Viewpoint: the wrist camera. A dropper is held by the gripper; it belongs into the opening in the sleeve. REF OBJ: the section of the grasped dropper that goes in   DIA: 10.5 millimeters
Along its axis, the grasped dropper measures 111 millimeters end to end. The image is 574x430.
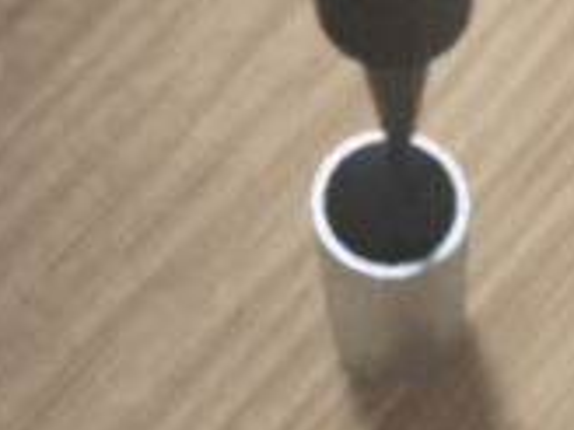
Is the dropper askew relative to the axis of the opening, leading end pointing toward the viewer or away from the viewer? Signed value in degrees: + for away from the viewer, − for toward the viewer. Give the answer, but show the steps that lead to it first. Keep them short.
Leading end at (399, 161)
30 mm back along its center line: (395, 46)
If it were straight, that would be at (394, 47)
The difference has a component of 0.7 px away from the viewer
At about 8.15 px/mm, that's 0.7 / 8.15 = 0.1 mm
Its top leans asin(0.1 / 30) = 0° that way
Answer: 0
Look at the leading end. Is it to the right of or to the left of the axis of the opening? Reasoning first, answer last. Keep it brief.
Leading end at (399, 161), opening at (389, 201)
Gap along the axis ≈ 9.7 mm
Pushed straight in, it lands at (401, 193)
Its miss has a component of 11.6 px to the right
Scale that way ≈ 7.86 px/mm
Offset = 11.6 / 7.86 = 1.5 mm
Answer: right
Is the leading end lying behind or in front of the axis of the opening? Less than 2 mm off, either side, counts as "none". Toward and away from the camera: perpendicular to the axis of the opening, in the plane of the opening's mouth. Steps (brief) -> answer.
Leading end at (399, 161), opening at (389, 201)
Gap along the axis ≈ 9.7 mm
Pushed straight in, it lands at (401, 193)
Its miss has a component of 7.7 px away from the viewer
Scale that way ≈ 7.36 px/mm
Offset = 7.7 / 7.36 = 1.0 mm
Answer: none
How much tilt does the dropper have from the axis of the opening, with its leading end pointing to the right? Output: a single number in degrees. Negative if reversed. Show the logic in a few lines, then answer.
Leading end at (399, 161)
30 mm back along its center line: (395, 46)
If it were straight, that would be at (394, 47)
The difference has a component of 0.5 px to the right
At about 9.21 px/mm, that's 0.5 / 9.21 = 0.1 mm
Its top leans asin(0.1 / 30) = 0° that way
Answer: 0
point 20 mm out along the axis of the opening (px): (386, 134)
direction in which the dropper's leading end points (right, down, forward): [0.11, 0.58, 0.81]
